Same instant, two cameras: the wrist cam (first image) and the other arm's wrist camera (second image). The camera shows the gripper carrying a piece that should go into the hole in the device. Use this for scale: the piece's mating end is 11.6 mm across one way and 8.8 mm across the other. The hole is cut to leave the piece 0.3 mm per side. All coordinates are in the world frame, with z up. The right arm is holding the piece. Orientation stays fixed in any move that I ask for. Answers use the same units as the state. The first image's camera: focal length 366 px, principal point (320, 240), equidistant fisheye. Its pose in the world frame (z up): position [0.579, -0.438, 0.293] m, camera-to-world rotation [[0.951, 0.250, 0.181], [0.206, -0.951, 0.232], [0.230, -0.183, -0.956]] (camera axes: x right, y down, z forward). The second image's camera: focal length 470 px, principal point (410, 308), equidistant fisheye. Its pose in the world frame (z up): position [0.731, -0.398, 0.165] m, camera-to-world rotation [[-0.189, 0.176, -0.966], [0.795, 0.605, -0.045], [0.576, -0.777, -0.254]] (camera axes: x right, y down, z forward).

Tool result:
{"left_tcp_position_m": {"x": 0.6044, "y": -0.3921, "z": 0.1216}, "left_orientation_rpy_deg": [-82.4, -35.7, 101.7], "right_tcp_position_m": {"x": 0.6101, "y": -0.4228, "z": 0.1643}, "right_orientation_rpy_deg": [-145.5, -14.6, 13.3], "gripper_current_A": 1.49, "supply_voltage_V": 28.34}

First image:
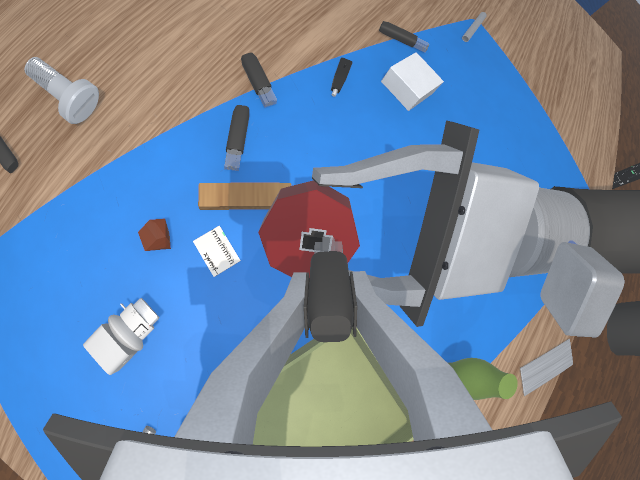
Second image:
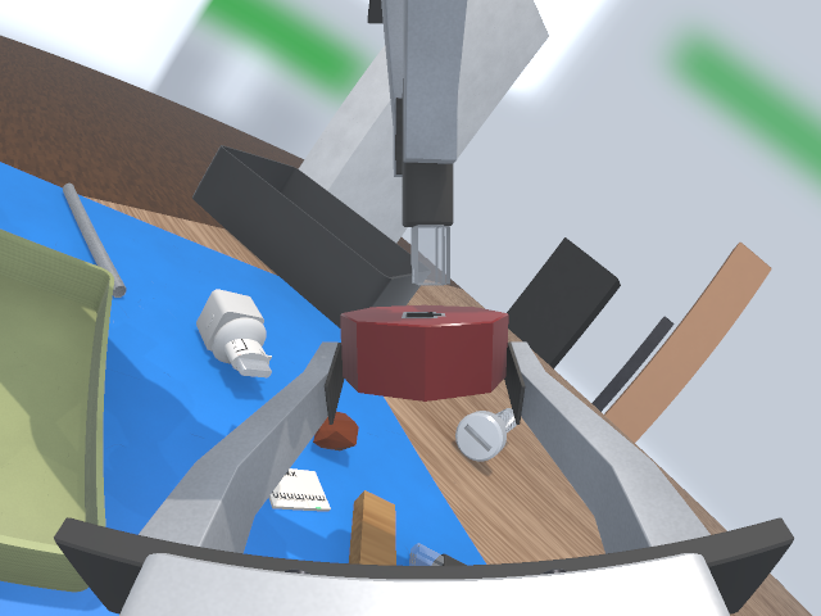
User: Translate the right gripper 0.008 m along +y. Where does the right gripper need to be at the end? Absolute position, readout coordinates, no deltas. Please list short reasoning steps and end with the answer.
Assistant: Now at {"x": 0.6101, "y": -0.4228, "z": 0.1643}
Move by {"x": 0.0000, "y": 0.0080, "z": 0.0000}
x: 0.6101 + 0.0000 = 0.6101
y: -0.4228 + 0.0080 = -0.4148
z: 0.1643 + 0.0000 = 0.1643
So: {"x": 0.6101, "y": -0.4148, "z": 0.1643}
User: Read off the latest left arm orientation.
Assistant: [-82.4, -35.7, 101.7]
